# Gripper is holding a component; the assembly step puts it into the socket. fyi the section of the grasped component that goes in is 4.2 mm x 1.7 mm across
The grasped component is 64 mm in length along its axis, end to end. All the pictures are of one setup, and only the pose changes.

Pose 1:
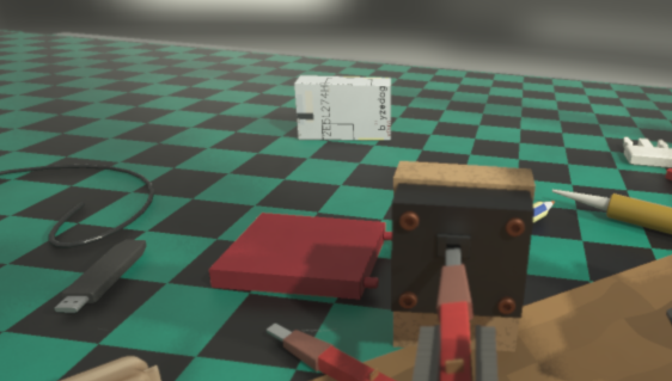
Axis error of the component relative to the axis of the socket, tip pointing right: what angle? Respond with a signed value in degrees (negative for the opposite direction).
-4
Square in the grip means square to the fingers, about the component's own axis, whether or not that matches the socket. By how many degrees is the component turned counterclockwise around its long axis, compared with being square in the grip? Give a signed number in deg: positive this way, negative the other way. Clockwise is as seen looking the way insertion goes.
5
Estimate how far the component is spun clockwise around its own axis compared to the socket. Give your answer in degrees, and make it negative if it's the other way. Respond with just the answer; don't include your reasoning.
-9
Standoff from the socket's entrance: 2.8 mm

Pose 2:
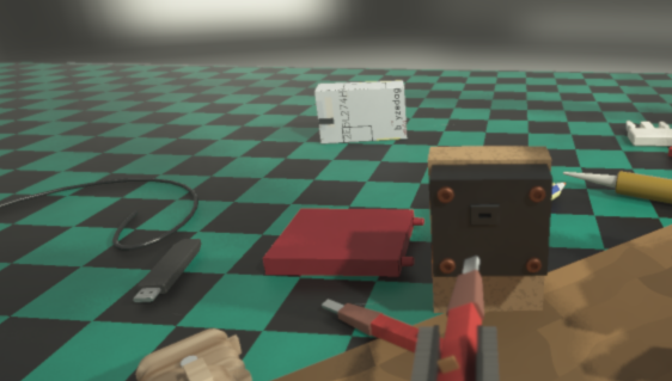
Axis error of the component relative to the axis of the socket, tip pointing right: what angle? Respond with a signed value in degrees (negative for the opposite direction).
4
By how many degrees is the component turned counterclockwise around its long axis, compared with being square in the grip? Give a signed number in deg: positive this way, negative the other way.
24
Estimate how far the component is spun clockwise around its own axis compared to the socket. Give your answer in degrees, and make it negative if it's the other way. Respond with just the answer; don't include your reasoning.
-24
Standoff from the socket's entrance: 27.5 mm

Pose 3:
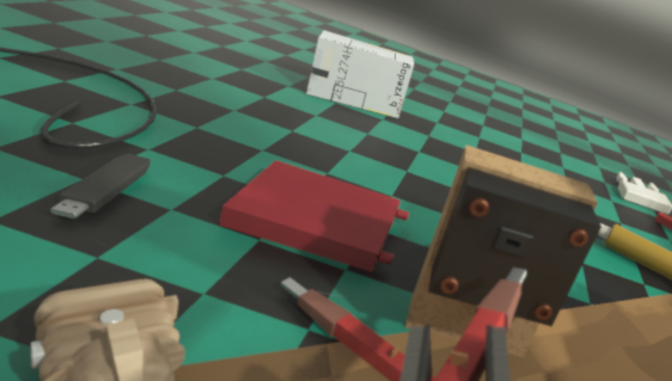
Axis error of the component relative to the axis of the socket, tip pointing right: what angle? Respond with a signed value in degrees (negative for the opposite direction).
18
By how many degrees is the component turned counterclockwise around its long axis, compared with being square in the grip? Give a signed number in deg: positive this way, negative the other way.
-1
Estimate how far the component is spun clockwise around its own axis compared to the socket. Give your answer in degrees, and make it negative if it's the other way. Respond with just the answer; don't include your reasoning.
-19
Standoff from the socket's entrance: 5.1 mm

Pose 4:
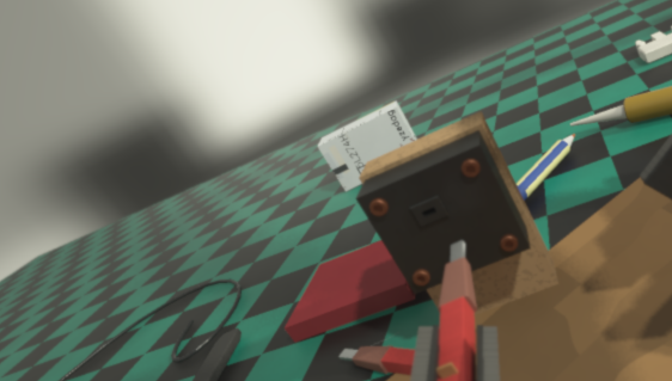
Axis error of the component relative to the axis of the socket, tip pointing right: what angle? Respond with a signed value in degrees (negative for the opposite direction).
-2
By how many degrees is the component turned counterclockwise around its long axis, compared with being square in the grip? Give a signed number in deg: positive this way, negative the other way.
27
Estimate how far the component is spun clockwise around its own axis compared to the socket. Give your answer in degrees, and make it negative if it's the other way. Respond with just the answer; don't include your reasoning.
-2
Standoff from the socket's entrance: 10.6 mm

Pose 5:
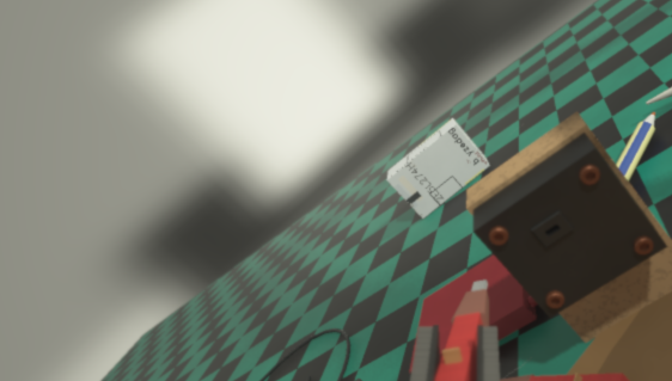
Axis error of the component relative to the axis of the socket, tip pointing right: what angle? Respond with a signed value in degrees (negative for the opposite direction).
4
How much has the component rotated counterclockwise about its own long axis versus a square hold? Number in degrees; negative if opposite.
13
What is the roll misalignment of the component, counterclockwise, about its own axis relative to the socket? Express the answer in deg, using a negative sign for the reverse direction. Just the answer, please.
-24
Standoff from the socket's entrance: 0.4 mm
